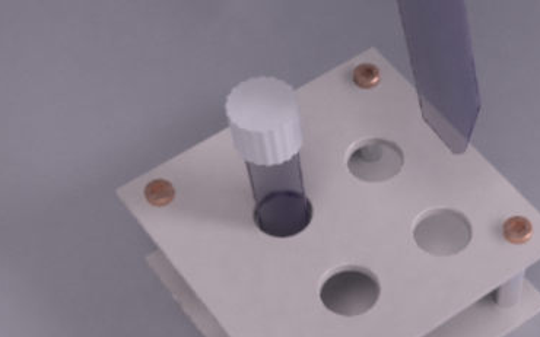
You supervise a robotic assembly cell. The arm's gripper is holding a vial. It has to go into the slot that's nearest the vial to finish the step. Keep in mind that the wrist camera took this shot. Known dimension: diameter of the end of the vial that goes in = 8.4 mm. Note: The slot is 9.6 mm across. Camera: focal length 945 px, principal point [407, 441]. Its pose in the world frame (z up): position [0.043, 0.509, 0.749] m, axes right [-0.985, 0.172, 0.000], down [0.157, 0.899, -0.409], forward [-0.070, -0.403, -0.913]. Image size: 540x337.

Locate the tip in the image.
[459, 149]

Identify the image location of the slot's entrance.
[441, 230]

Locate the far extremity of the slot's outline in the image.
[443, 207]

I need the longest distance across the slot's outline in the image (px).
58

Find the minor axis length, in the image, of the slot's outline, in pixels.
47

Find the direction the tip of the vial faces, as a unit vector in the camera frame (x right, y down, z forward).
[0.19, 0.53, 0.83]

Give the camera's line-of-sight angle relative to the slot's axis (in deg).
37

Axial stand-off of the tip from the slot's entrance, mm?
19.2 mm

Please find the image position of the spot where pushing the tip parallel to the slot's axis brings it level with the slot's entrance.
[453, 230]

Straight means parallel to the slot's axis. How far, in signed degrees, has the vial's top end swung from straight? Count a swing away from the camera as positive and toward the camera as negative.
+8°

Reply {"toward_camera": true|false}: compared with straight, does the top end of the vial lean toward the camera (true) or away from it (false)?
{"toward_camera": false}

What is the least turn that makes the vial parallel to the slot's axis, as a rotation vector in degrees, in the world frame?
[-10, -10, 0]

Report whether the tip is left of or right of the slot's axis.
right

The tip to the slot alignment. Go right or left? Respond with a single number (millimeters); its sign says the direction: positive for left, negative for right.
1.9

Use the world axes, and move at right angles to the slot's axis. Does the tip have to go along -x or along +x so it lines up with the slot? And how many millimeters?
1.9 mm +x

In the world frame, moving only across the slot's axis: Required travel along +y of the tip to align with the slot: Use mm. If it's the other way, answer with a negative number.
-0.3

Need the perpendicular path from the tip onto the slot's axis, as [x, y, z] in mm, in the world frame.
[1.9, -0.3, 0.0]

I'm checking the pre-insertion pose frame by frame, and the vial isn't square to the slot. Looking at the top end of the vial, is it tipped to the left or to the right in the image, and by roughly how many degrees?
To the left, about 12°

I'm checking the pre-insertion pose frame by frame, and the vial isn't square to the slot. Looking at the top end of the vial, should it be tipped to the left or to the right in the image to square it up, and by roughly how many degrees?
To the right, about 12°
